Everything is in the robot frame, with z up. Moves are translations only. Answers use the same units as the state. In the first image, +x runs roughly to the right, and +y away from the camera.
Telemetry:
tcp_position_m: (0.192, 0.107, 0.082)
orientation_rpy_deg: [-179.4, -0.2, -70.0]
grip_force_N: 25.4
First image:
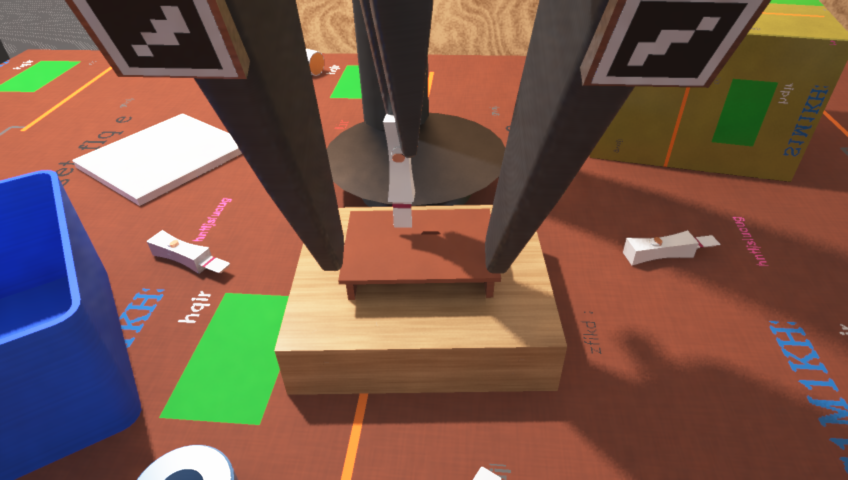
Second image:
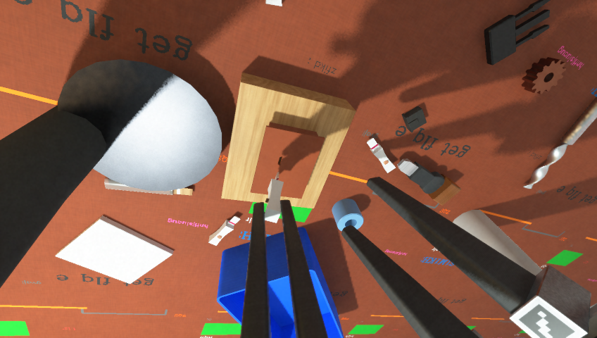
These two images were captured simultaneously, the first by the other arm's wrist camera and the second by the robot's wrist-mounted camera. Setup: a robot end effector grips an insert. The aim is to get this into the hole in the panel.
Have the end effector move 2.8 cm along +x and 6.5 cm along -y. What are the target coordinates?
(0.220, 0.042, 0.082)
